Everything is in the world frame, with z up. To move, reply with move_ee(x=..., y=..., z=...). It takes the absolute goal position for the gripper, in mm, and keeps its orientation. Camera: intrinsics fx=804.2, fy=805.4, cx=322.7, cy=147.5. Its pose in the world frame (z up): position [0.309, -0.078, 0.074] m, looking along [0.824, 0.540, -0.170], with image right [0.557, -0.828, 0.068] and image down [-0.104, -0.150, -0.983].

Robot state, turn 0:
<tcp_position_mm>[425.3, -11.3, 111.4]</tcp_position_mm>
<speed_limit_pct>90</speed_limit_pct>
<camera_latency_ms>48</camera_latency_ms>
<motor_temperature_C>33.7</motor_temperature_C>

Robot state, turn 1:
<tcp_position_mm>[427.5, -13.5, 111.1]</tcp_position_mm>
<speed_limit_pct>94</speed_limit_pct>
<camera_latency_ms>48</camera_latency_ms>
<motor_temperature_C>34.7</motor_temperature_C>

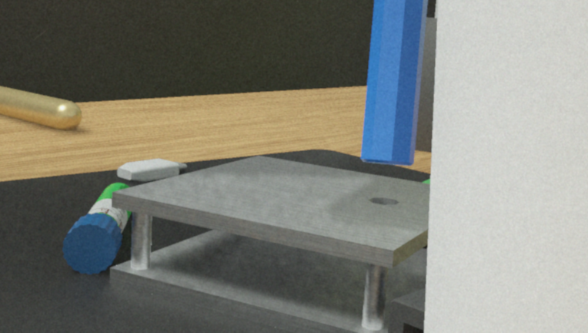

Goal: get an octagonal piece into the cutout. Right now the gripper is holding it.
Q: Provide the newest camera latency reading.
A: 48 ms
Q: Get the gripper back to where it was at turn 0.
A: move_ee(x=425.3, y=-11.3, z=111.4)
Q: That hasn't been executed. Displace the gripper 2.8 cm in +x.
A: move_ee(x=455.5, y=-13.5, z=111.1)
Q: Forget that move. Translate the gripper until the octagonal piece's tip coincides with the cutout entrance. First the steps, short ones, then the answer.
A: Now at [427.5, -13.5, 111.1]
Move by [79.6, 43.4, -27.1]
x: 427.5 + 79.6 = 507.1
y: -13.5 + 43.4 = 29.9
z: 111.1 - 27.1 = 84.0
So: move_ee(x=507.1, y=29.9, z=84.0)
